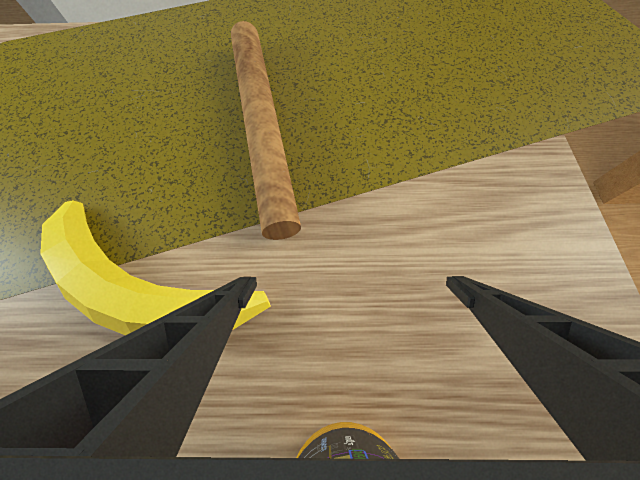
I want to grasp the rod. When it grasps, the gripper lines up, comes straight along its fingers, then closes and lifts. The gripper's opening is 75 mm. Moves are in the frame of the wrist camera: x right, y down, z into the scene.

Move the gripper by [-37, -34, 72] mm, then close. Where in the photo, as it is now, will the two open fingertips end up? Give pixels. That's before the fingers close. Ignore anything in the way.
[225, 213] and [338, 212]

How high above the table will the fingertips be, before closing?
23 mm

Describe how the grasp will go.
It slips out of the fingers as they lift.
